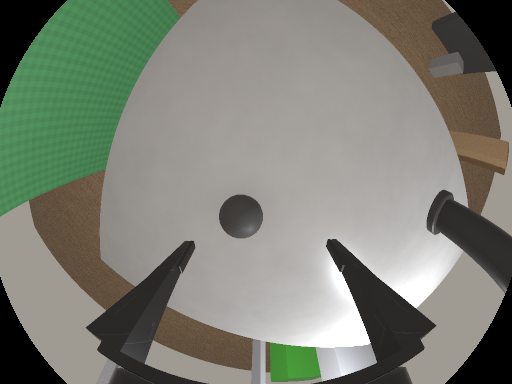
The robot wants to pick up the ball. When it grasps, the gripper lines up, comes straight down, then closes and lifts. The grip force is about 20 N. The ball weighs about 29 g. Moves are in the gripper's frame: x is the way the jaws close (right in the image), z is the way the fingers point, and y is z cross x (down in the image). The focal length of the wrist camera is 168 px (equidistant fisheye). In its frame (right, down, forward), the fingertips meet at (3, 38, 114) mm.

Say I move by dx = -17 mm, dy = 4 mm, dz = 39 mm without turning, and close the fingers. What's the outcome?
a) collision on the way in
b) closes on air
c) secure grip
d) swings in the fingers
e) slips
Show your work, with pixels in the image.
Open fingertips: (192, 223) and (294, 223)
Their height above the table: 39 mm
Way in: clear.
The fingers overlap it by 6 mm from their tips.
They meet a corner or a slope.
That's too steep for friction to hold.
Answer: e
